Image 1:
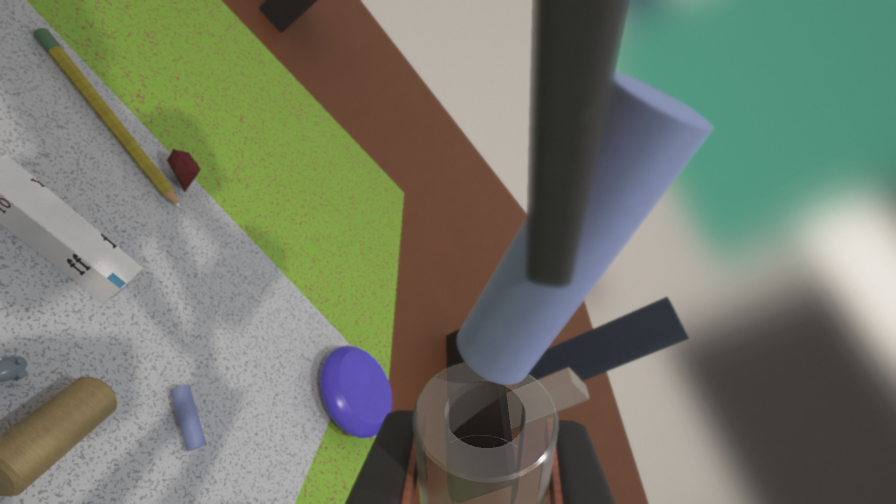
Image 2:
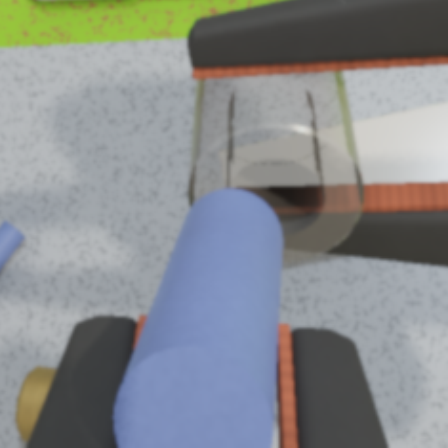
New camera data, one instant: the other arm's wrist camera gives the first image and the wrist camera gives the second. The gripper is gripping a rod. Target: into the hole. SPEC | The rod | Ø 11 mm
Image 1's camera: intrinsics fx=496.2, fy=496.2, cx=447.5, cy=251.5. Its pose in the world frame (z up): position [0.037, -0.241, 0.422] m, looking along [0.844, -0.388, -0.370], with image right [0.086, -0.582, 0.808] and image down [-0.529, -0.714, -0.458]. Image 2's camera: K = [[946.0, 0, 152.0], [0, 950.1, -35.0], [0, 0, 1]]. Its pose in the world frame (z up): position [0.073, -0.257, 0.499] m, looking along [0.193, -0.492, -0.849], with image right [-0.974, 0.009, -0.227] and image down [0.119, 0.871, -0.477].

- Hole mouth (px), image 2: (275, 198)
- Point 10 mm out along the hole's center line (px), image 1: (486, 361)
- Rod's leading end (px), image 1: (493, 351)
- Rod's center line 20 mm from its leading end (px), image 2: (215, 315)
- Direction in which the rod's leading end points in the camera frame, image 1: [-0.38, 0.75, 0.55]
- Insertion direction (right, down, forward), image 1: [0.02, 0.83, 0.56]
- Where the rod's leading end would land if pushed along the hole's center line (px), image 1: (491, 385)
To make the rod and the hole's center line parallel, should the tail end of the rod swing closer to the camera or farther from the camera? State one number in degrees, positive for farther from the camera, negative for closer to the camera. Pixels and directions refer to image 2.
23
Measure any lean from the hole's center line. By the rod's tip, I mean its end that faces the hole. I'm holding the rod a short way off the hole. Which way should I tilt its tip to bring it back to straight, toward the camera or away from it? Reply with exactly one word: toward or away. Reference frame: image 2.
toward
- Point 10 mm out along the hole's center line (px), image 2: (278, 260)
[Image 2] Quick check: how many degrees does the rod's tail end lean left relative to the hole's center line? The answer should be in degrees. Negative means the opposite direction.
3
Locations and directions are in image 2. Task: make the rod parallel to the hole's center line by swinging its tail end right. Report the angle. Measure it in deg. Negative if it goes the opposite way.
3
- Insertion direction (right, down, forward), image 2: [0.08, -0.44, 0.90]
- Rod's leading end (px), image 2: (231, 238)
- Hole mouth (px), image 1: (485, 412)
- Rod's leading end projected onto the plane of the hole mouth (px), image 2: (232, 196)
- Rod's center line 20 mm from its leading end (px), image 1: (566, 242)
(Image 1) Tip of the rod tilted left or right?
Left
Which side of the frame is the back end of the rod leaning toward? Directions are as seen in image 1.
Right
